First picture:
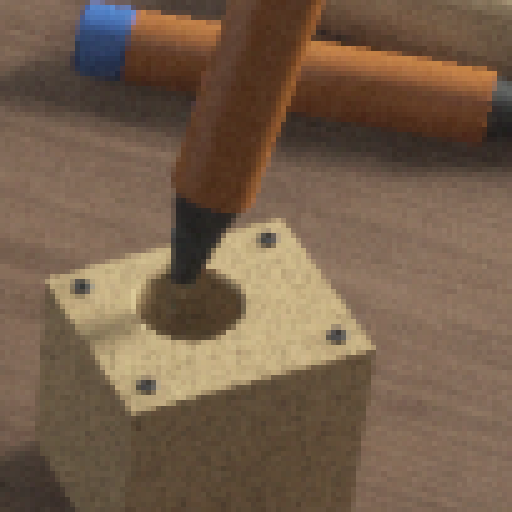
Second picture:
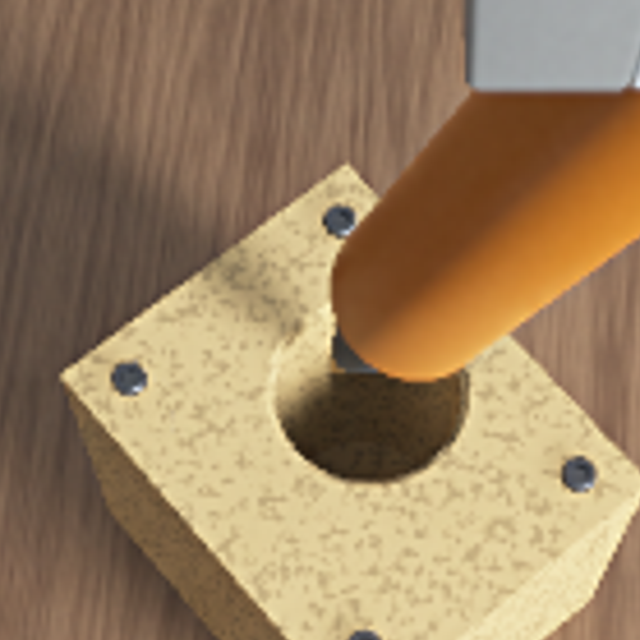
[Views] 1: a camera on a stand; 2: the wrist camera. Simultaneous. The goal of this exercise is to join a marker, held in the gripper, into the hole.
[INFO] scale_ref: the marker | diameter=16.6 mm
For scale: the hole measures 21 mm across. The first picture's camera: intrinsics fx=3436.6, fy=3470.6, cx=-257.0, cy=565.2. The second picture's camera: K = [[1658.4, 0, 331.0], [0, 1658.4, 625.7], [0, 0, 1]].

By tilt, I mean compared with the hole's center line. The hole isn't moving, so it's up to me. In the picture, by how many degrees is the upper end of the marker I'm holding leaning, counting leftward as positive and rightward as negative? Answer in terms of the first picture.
-12°
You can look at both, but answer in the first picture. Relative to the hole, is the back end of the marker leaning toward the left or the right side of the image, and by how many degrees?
Toward the right side, 12 degrees
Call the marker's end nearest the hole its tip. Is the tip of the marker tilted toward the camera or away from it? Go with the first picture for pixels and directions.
toward
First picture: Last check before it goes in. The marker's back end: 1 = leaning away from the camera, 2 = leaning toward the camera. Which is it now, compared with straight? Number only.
1
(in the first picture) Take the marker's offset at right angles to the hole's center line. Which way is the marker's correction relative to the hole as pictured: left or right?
Right
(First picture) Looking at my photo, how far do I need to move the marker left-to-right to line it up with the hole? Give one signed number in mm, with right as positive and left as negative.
+3 mm
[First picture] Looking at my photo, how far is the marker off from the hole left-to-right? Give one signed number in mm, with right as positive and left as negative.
-3 mm
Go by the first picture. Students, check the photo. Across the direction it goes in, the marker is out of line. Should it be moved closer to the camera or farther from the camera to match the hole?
Farther
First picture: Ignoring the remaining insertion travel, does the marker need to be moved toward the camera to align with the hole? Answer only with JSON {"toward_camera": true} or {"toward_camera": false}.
{"toward_camera": false}
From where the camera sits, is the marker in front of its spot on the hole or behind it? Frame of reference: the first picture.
in front
